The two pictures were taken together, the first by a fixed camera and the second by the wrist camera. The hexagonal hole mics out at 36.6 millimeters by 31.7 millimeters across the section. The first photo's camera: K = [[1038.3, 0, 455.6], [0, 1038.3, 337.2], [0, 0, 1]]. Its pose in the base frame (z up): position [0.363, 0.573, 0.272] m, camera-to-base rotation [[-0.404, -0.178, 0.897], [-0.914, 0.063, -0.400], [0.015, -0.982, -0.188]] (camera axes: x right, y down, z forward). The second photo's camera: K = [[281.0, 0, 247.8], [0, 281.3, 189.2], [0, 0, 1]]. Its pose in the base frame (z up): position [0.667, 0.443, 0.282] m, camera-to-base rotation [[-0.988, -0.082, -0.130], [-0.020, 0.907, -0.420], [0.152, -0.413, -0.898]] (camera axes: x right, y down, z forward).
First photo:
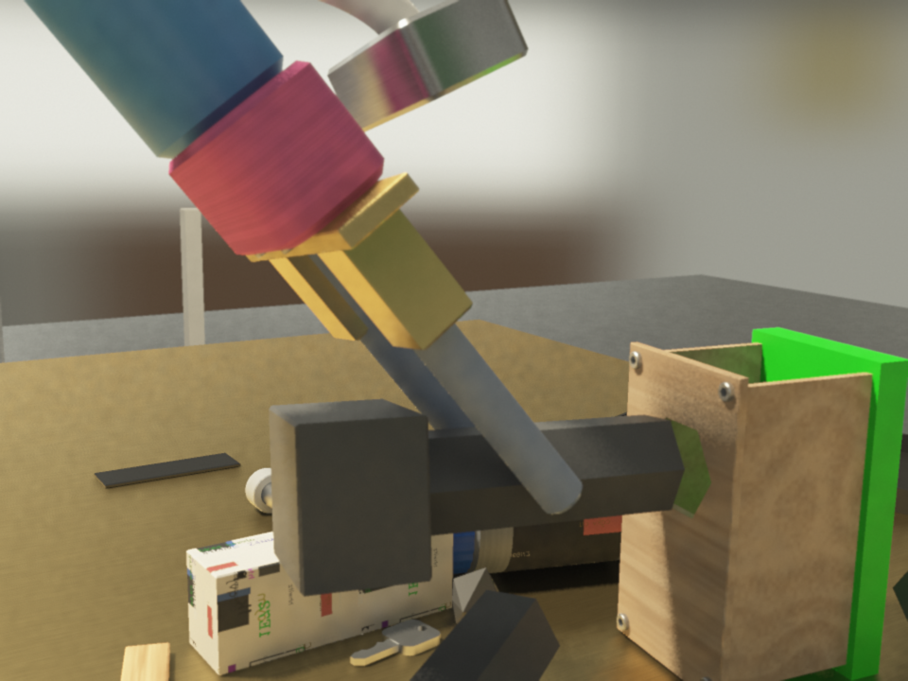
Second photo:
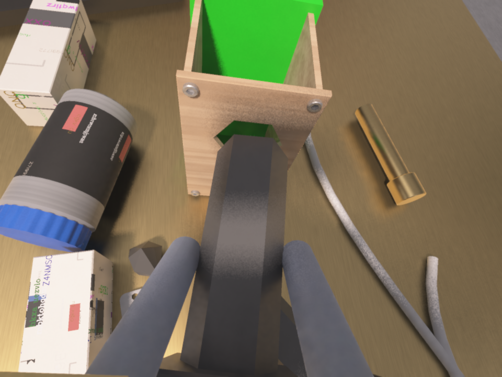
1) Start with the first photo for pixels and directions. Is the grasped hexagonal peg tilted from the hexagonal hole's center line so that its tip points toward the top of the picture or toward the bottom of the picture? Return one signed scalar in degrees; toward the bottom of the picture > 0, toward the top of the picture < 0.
2

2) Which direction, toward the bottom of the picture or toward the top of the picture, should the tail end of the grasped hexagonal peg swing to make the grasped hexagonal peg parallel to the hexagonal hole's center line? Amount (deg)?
2° down

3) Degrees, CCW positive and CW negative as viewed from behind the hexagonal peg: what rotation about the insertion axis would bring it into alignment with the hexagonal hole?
-8°

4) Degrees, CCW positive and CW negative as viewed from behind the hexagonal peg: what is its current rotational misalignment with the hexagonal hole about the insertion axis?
8°

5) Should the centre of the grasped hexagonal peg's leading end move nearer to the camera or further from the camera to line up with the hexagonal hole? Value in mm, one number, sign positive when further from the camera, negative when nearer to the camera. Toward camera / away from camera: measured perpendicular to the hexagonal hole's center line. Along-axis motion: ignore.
3.2

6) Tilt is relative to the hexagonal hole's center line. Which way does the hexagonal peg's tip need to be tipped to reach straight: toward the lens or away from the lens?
Away from the lens, by 4°.

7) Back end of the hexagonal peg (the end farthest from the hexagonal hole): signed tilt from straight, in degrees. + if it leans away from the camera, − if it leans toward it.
4°
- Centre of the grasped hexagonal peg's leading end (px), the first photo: (657, 461)
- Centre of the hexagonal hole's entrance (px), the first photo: (678, 467)
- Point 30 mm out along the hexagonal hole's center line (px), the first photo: (605, 477)
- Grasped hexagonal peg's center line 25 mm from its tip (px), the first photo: (592, 467)
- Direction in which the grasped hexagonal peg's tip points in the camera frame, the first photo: [0.95, -0.04, 0.32]
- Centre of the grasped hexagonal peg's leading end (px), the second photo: (252, 154)
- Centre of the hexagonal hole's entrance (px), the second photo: (248, 141)
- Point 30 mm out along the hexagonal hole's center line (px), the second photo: (246, 193)
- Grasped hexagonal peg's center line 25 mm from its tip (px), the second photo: (247, 200)
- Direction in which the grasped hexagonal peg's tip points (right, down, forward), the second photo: [0.10, -0.89, 0.44]
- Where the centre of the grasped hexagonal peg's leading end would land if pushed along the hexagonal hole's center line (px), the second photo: (252, 137)
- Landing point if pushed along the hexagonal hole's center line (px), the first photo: (682, 458)

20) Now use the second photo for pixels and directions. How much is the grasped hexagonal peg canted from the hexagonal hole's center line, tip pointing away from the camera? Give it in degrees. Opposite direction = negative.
1

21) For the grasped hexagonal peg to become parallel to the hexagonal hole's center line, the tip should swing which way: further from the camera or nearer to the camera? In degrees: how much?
1° nearer

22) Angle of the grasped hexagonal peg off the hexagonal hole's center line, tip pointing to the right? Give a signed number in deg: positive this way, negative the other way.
5
